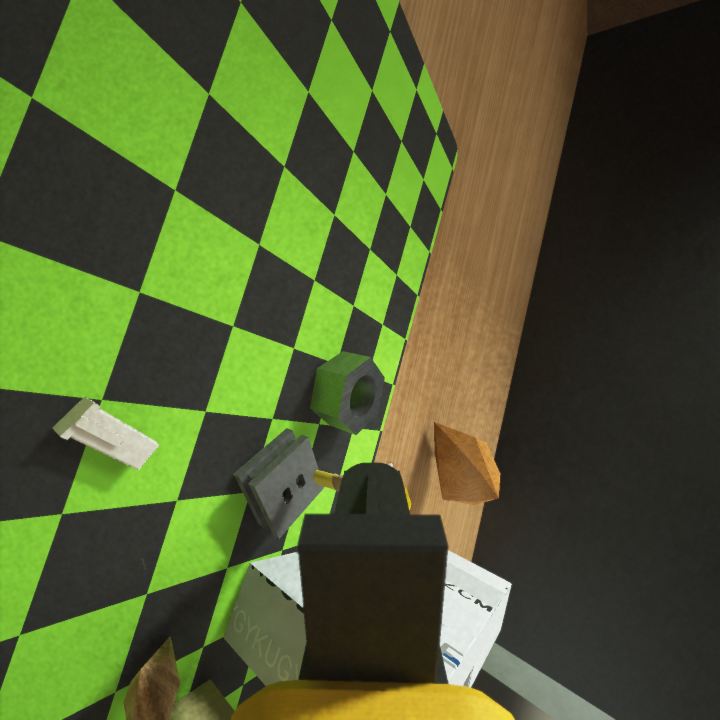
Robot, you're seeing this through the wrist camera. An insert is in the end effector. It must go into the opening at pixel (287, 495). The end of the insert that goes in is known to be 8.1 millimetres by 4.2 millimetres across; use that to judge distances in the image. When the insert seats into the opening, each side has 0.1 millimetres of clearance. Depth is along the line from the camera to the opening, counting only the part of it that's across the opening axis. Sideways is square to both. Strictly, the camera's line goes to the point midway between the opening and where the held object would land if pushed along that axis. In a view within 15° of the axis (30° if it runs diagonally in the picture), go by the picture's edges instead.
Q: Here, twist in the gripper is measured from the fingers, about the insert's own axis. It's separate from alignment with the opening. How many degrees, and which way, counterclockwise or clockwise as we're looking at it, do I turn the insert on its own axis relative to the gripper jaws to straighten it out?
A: 21 degrees clockwise
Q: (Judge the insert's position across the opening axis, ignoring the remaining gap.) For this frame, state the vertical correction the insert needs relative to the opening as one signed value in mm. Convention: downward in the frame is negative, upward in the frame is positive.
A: -13 mm
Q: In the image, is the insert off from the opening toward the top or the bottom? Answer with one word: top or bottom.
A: top
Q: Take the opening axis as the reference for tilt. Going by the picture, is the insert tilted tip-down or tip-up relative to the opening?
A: tip-down
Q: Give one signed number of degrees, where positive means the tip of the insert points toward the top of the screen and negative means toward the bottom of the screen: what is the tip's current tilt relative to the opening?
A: -9
